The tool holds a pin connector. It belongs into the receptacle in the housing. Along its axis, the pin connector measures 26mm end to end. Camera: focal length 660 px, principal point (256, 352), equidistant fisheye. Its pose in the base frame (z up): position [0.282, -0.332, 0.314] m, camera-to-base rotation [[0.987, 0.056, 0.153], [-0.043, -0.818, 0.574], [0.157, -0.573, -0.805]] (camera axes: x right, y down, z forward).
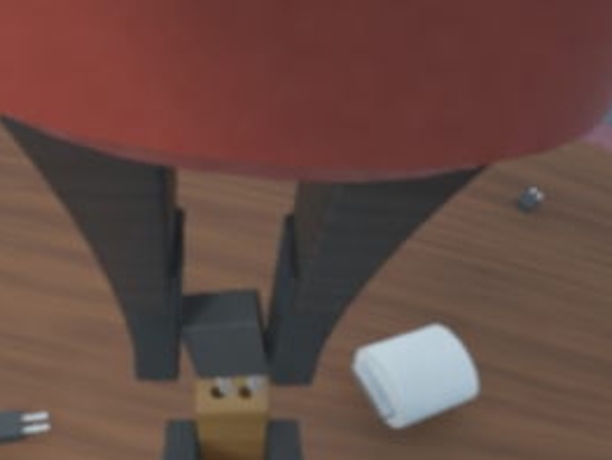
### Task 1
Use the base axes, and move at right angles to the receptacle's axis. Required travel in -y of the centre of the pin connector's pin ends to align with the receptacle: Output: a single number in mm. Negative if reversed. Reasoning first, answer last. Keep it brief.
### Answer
Move right ≈ -1.6 mm, along [0.99, -0.03, 0.13]
Move away from the camera ≈ 3.2 mm, along [0.03, 1.00, 0.02]
y: -1.6 × -0.03 + 3.2 × 1.0 = 3.2 mm
Answer: -3.2

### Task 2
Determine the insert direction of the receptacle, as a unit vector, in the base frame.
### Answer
[0.13, 0.02, -0.99]

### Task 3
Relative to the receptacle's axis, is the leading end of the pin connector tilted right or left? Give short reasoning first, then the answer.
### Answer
Leading end at (241, 388)
20 mm back along its center line: (224, 329)
If it were straight, that would be at (242, 318)
The difference has a component of 17.9 px left
At about 6.82 px/mm, that's 17.9 / 6.82 = 2.6 mm
Its back end leans asin(2.6 / 20) = 7° that way, so its leading end points right
Answer: right

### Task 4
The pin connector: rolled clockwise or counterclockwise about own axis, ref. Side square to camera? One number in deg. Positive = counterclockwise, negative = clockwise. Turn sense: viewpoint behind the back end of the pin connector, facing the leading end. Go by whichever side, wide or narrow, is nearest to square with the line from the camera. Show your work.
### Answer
Across its leading end, its midline runs from (221, 389) to (261, 386)
Square to the camera, that would run from (221, 393) to (260, 382)
So it's rolled about 13° clockwise
Answer: -13

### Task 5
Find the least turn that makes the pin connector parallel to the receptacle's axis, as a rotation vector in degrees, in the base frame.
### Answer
[-5, 8, -1]

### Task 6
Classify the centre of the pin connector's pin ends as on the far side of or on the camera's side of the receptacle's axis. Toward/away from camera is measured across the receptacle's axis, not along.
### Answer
camera's side

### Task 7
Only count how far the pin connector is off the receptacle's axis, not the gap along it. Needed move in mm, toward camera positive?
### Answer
-3.2 mm

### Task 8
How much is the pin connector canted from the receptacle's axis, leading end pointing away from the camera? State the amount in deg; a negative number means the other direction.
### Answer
6
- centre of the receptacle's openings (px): (232, 391)
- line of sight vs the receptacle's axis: 31°
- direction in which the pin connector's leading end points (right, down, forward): [0.10, 0.48, 0.87]

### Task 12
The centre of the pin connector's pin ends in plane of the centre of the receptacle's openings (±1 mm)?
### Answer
no
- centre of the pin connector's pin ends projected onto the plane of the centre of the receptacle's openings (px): (240, 406)
